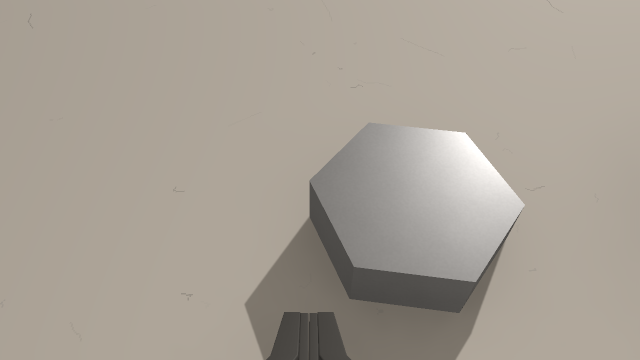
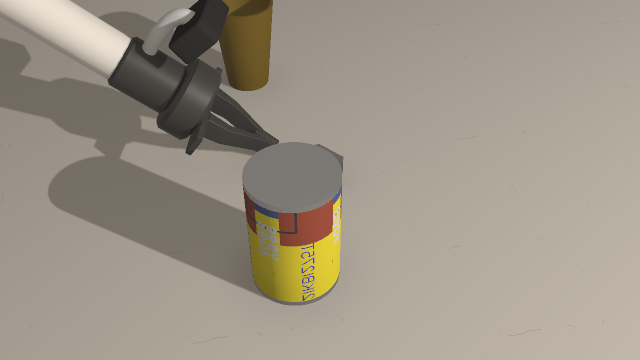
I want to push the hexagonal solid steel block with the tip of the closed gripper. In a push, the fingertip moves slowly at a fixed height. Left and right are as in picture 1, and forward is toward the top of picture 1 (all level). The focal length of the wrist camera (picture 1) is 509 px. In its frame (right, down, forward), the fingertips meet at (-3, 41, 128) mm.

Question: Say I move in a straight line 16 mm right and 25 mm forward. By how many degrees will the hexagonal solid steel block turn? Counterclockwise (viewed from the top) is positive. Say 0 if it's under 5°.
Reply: 0
